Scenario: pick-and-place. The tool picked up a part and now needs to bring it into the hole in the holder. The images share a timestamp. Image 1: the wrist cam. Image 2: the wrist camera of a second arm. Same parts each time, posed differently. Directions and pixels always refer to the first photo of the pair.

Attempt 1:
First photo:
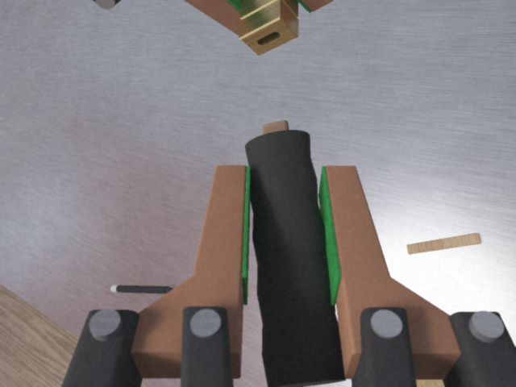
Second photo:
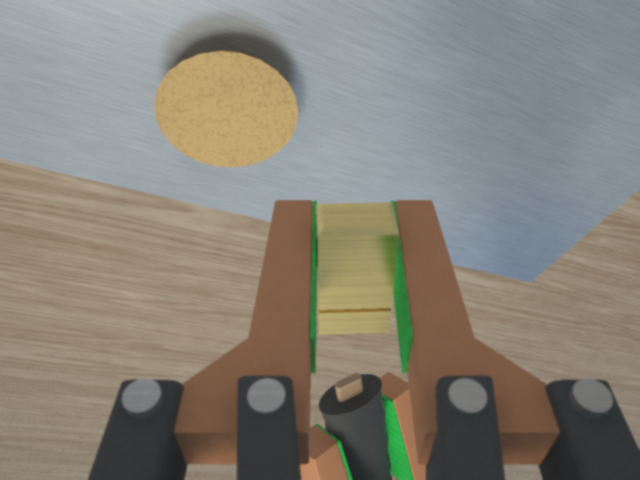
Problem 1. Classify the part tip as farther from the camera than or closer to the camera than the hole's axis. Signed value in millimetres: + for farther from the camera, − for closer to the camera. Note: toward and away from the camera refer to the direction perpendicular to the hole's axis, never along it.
+2.7
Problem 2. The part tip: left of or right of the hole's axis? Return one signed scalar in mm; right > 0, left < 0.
+1.9
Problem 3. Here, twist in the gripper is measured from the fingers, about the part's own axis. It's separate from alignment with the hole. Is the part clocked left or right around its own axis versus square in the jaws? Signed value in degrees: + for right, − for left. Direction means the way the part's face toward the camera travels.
-13
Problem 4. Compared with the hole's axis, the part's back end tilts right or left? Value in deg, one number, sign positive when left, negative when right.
-6
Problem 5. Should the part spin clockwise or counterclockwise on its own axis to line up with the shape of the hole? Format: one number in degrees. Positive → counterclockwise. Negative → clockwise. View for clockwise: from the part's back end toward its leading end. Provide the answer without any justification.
+24
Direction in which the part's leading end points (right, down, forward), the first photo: [-0.09, -0.88, 0.47]

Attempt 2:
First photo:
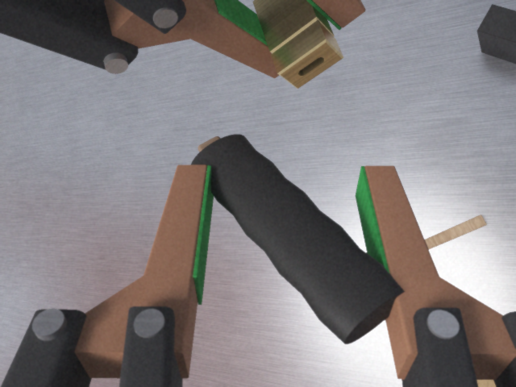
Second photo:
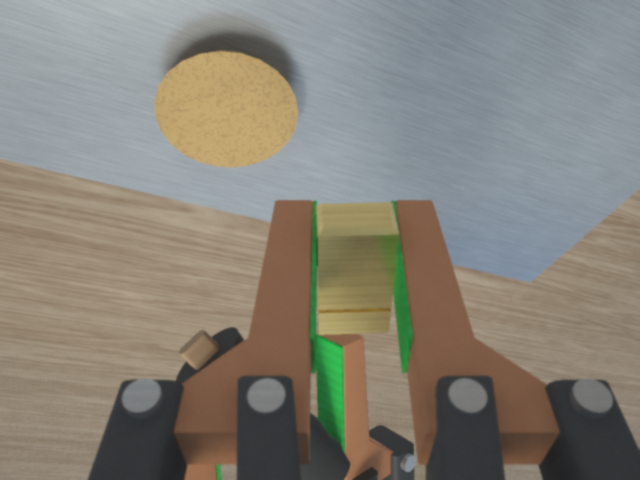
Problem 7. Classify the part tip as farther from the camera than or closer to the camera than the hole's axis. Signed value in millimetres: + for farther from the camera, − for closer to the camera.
+11.9
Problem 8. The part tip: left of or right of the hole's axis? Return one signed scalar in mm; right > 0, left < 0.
-27.4
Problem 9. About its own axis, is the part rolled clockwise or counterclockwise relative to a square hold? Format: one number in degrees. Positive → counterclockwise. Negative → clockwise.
+9
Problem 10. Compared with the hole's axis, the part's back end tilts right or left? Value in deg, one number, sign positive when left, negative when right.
-23
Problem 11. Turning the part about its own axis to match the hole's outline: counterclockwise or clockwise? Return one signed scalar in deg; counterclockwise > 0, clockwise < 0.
+36
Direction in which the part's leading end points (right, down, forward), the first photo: [-0.56, -0.57, 0.60]

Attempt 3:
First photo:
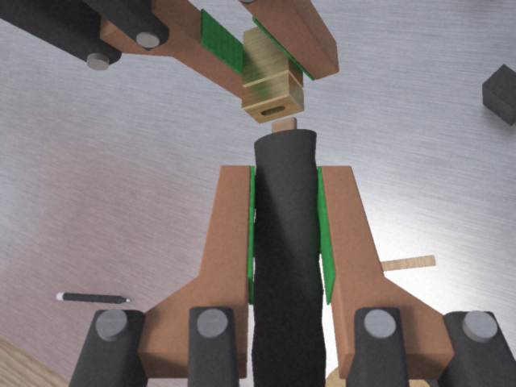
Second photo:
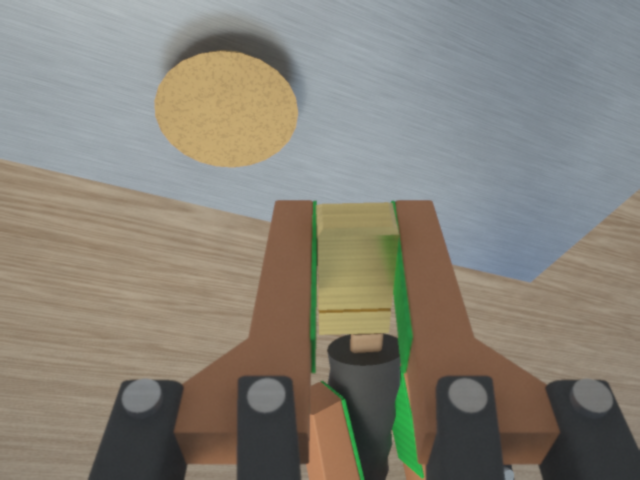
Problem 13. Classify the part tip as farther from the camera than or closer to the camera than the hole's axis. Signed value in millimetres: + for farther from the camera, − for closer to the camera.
-1.4
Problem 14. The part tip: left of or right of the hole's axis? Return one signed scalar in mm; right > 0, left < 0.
+2.6
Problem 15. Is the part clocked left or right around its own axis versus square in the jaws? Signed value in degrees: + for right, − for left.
-27
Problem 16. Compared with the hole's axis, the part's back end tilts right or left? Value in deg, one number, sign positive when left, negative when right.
0
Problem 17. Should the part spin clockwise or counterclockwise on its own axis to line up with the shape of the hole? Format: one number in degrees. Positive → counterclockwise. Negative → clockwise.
+2
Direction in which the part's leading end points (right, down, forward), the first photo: [0.00, -0.93, 0.38]

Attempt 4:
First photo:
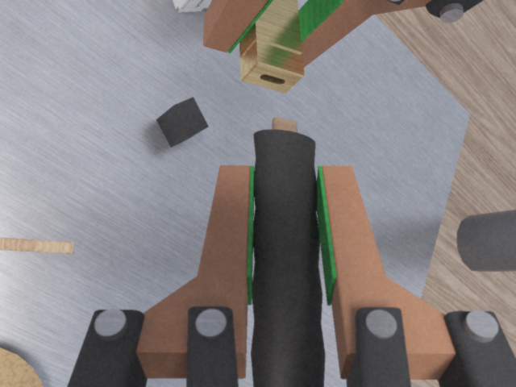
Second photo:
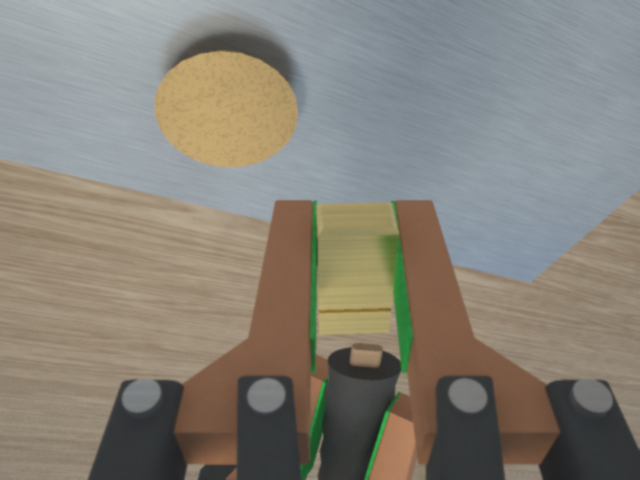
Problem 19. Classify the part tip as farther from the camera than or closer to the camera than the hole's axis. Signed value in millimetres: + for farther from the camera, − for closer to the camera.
+2.8
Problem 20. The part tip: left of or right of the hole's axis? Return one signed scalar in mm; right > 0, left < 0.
+2.2
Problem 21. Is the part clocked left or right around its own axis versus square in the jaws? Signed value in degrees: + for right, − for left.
+23
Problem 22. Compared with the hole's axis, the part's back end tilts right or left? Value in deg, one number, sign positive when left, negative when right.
+3
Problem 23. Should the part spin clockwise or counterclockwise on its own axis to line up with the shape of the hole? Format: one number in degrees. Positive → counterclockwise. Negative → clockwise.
-6
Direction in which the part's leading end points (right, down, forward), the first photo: [0.00, -0.93, 0.38]

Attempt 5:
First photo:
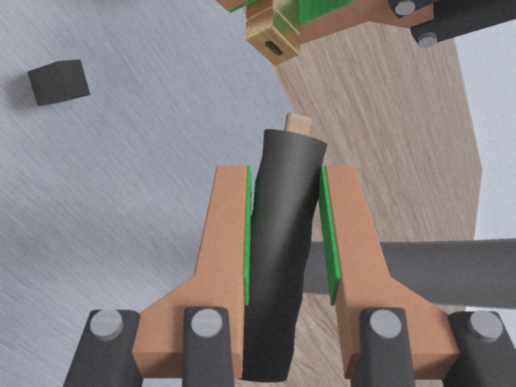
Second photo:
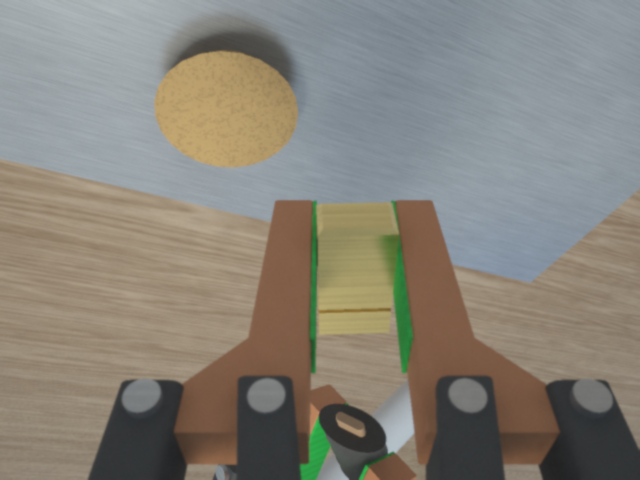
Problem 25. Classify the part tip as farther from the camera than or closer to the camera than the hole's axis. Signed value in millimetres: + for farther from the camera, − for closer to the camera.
-4.2
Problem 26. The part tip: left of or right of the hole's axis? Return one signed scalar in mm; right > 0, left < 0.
+5.8
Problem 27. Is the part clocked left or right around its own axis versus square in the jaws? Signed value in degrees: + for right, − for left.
+22
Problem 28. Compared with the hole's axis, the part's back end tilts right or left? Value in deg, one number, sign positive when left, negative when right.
+11
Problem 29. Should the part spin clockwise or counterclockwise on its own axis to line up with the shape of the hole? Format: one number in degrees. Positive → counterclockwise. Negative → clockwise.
-31
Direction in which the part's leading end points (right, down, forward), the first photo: [0.17, -0.98, 0.10]

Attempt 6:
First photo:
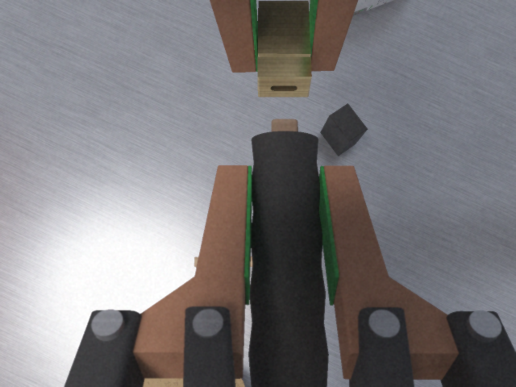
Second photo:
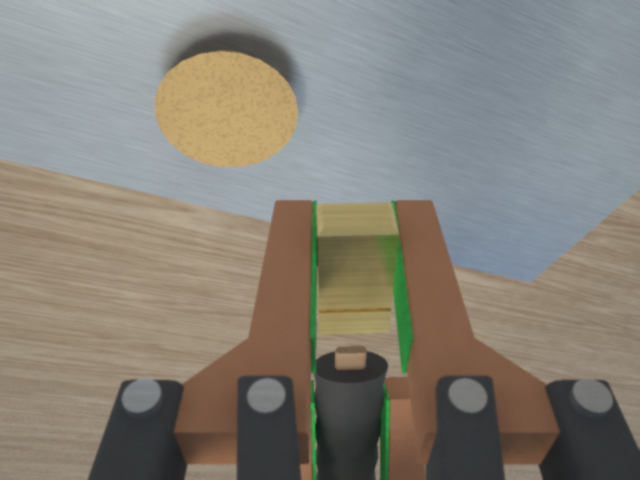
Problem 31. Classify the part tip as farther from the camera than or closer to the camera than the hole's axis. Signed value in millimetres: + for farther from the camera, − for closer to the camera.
0.0
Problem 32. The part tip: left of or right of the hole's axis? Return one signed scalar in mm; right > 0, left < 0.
0.0
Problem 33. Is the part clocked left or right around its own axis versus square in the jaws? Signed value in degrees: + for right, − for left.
0
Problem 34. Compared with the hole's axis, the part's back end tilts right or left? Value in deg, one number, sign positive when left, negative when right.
0
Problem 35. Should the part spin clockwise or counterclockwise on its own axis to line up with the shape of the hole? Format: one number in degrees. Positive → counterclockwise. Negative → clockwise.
0
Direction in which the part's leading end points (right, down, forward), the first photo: [0.00, -0.93, 0.38]
